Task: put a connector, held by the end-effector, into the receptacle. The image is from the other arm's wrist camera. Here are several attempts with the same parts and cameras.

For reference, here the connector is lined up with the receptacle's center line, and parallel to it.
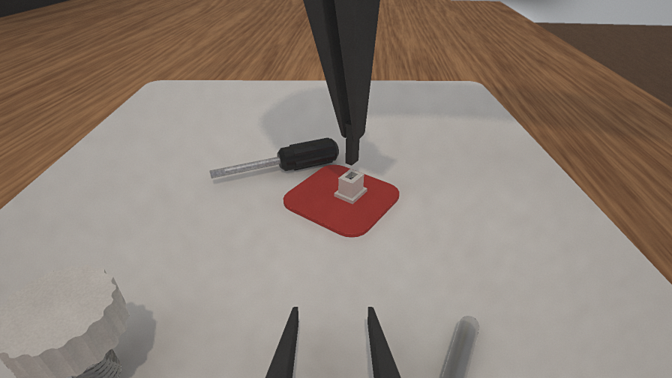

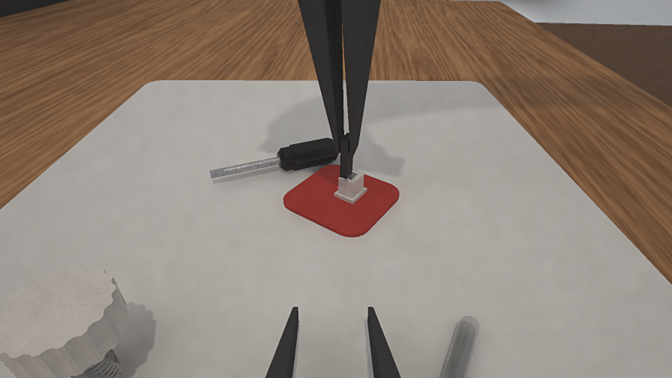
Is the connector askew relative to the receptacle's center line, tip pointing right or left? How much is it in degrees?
left, 1°
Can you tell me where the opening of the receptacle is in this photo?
(351, 175)
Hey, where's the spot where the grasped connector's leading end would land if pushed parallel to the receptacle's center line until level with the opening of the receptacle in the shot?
(345, 180)
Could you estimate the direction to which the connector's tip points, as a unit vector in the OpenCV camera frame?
[-0.02, 0.78, 0.63]
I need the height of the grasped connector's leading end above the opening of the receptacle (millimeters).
4.0 mm

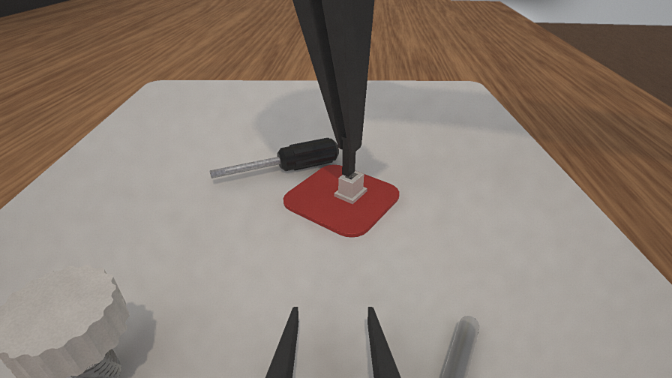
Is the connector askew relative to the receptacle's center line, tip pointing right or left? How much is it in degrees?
0°
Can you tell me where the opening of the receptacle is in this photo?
(351, 175)
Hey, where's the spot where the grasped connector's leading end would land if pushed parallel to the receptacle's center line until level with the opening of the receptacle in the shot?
(348, 174)
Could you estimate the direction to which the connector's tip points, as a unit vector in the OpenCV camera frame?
[0.00, 0.82, 0.58]
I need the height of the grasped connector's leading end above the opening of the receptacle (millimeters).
0.6 mm

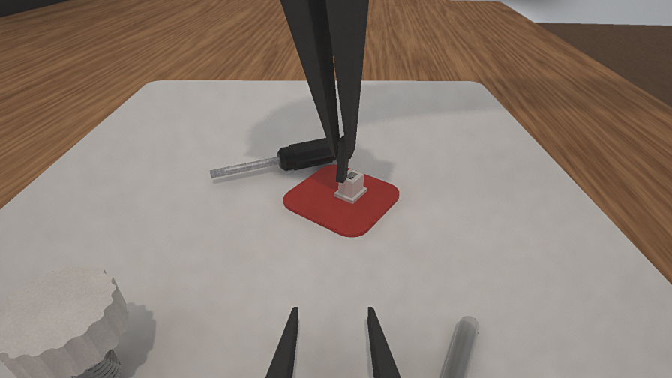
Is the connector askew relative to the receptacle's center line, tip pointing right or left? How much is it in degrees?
left, 3°
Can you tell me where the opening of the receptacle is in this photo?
(351, 175)
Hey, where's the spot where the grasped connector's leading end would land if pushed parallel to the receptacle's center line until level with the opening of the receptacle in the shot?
(341, 185)
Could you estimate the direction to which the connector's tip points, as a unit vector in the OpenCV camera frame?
[-0.05, 0.83, 0.56]
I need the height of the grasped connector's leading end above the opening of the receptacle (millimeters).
4.1 mm

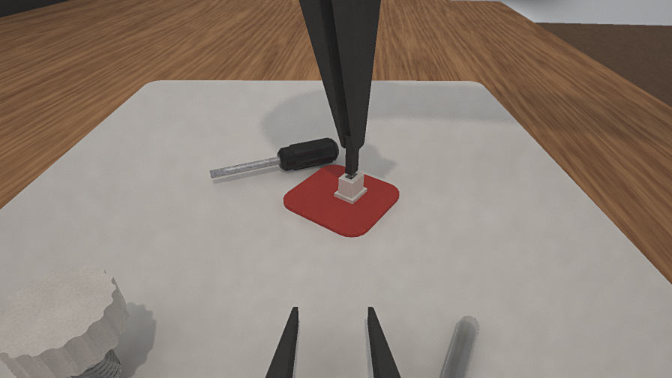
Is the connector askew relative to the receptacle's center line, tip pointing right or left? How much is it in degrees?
0°
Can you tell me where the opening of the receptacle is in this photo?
(351, 175)
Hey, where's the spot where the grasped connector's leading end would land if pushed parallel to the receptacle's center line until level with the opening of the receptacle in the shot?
(351, 175)
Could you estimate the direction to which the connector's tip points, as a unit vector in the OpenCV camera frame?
[0.00, 0.82, 0.58]
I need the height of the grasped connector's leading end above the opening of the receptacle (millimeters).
2.8 mm

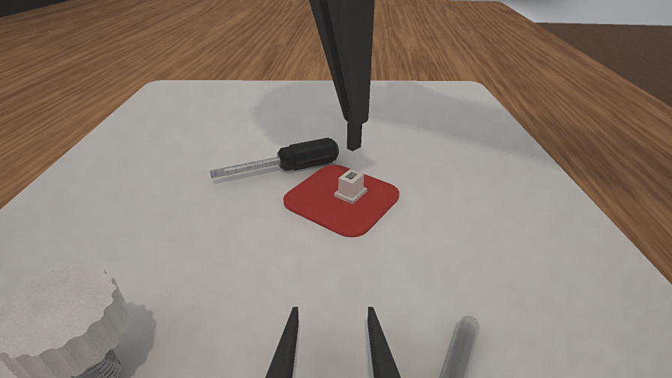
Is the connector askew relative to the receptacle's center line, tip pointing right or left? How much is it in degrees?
0°
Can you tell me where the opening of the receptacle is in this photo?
(351, 175)
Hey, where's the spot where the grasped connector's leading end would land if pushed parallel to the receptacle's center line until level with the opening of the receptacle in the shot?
(352, 174)
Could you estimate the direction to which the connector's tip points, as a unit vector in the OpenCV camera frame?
[0.00, 0.82, 0.58]
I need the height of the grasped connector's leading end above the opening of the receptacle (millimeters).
19.9 mm

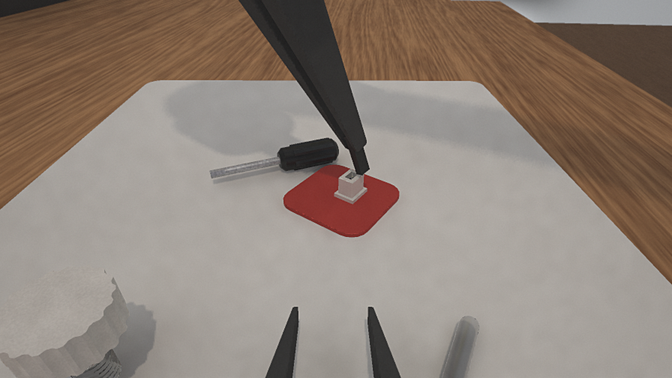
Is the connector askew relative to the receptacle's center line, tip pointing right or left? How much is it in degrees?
right, 18°
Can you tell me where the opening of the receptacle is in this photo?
(351, 175)
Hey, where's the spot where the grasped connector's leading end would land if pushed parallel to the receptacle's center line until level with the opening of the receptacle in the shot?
(363, 175)
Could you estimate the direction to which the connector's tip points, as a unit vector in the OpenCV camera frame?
[0.29, 0.82, 0.49]
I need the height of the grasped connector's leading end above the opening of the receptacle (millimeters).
3.1 mm

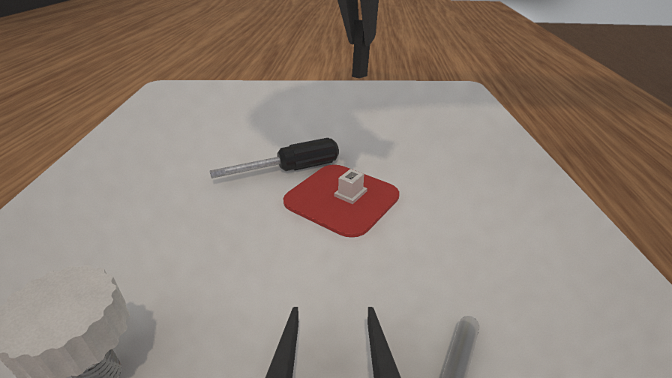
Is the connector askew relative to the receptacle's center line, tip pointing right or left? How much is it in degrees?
left, 2°
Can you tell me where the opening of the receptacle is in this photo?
(351, 175)
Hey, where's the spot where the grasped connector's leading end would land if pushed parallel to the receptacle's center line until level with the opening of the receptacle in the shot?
(354, 179)
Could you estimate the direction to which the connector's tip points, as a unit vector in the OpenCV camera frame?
[-0.05, 0.88, 0.47]
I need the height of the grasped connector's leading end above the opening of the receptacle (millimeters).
67.9 mm
